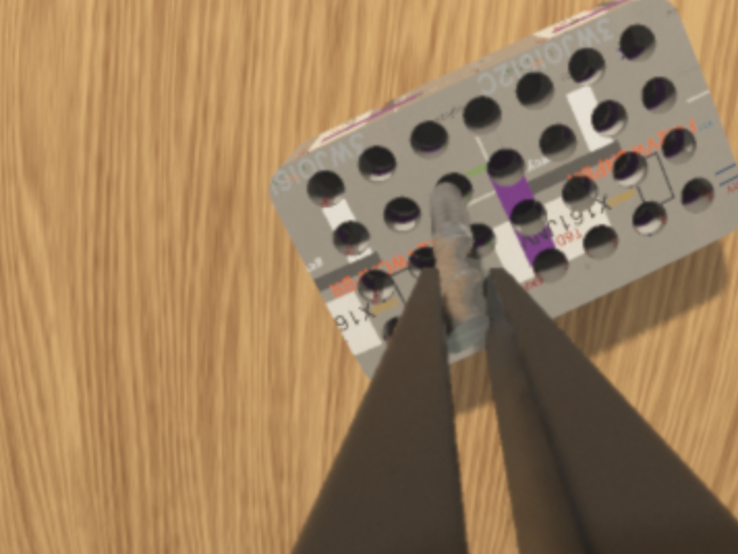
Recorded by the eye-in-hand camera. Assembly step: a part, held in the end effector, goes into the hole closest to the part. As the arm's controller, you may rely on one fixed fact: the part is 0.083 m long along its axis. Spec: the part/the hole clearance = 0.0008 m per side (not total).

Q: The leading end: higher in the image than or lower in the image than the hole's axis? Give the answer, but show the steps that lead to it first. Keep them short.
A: Leading end at (445, 198), hole at (454, 191)
Gap along the axis ≈ 3.2 mm
Pushed straight in, it lands at (445, 195)
Its miss has a component of 3.9 px down in the image
Scale that way ≈ 3.92 px/mm
Offset = 3.9 / 3.92 = 1.0 mm
So: lower

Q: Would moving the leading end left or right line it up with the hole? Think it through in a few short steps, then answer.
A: Leading end at (445, 198), hole at (454, 191)
Gap along the axis ≈ 3.2 mm
Pushed straight in, it lands at (445, 195)
Its miss has a component of 8.5 px left
Scale that way ≈ 4.02 px/mm
Offset = 8.5 / 4.02 = 2.1 mm
So: right

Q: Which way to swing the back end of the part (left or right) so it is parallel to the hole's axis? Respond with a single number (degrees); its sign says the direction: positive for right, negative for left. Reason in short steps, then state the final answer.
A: Leading end at (445, 198)
50 mm back along its center line: (455, 262)
If it were straight, that would be at (455, 262)
The difference has a component of 0.0 px right
At about 5.49 px/mm, that's 0.0 / 5.49 = 0.0 mm
Its back end leans asin(0.0 / 50) = 0° that way
So: 0

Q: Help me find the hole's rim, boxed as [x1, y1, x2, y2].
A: [434, 172, 473, 210]

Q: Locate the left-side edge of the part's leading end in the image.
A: (432, 198)

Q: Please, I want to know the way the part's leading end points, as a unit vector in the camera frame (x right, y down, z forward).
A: [0.00, -0.21, 0.98]

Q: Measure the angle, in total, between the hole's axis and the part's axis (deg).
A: 0
